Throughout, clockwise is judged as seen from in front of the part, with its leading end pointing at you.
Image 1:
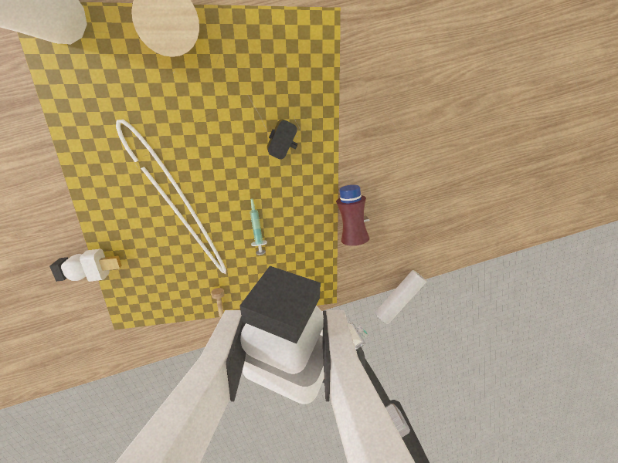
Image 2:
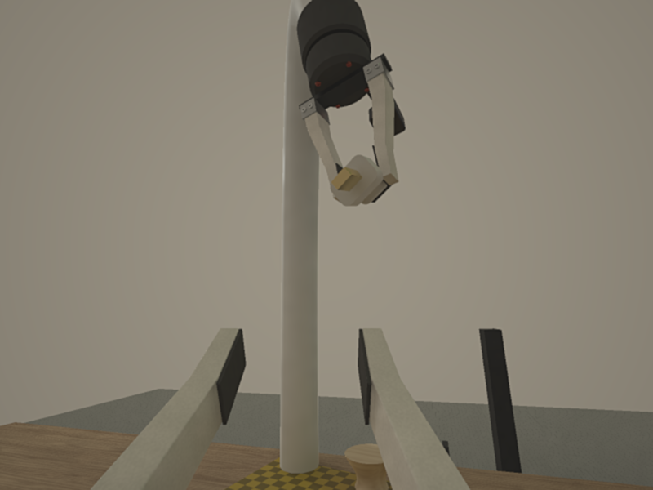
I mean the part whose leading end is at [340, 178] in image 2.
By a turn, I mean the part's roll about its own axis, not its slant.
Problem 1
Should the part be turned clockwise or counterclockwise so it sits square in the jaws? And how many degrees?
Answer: 23° clockwise
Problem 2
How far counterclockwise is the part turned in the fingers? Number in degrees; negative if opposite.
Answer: +23
